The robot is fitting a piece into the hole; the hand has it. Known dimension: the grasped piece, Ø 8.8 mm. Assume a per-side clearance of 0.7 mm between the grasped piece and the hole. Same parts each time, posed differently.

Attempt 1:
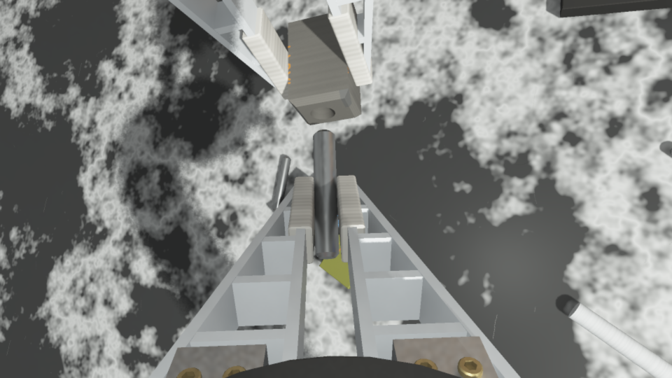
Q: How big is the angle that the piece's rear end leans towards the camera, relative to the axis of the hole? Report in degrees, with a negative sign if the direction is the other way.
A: 0
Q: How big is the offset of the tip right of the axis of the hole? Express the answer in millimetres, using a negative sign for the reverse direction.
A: 0.2
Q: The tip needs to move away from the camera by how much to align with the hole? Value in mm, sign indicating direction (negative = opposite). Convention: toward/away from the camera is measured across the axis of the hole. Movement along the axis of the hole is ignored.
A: 0.1
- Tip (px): (323, 132)
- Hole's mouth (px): (322, 113)

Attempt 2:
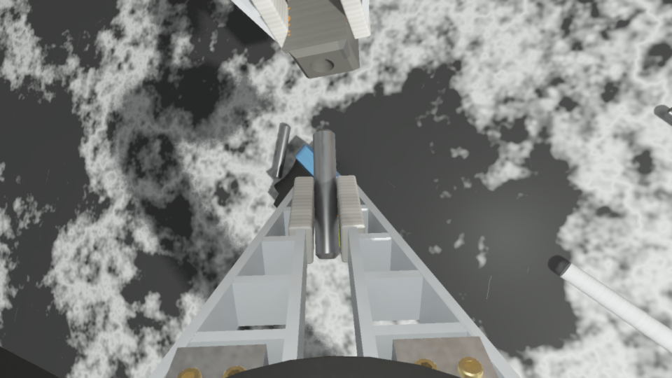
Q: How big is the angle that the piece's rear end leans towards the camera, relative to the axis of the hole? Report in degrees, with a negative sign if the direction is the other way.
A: 0
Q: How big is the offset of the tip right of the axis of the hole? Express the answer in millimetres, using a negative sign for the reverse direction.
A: 0.0
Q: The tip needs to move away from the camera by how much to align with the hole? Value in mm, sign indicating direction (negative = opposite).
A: 0.0
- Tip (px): (323, 131)
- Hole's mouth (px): (321, 65)
